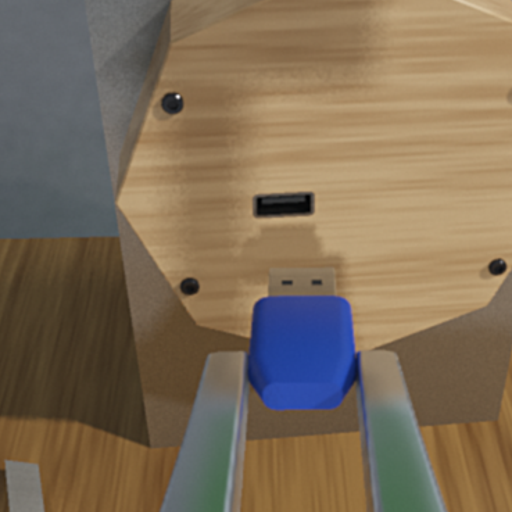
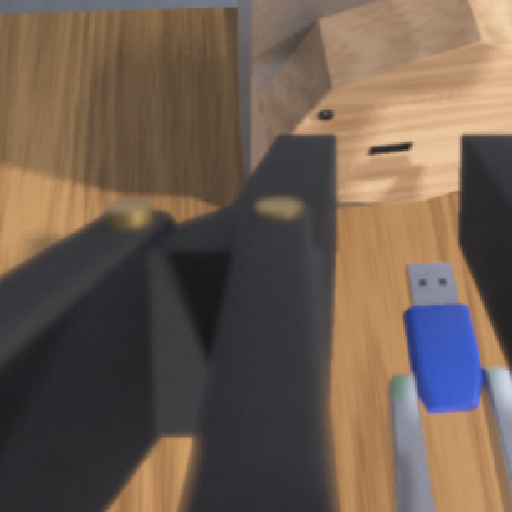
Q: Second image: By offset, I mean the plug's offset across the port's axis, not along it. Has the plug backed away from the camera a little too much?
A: No
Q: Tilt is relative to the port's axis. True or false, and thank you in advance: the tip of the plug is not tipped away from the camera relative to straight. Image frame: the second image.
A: False
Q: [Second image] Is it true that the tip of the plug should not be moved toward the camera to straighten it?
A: No
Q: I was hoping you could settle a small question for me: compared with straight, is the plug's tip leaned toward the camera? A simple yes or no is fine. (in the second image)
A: No
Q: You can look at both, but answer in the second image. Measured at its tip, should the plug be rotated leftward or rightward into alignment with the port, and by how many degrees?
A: Leftward, 4°
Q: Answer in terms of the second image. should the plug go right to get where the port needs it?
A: no
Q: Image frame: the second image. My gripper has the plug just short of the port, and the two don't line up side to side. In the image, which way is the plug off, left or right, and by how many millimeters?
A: Right, 2.5 mm
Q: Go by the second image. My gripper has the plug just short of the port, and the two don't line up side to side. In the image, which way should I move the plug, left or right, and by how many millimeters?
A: Left, 2.5 mm
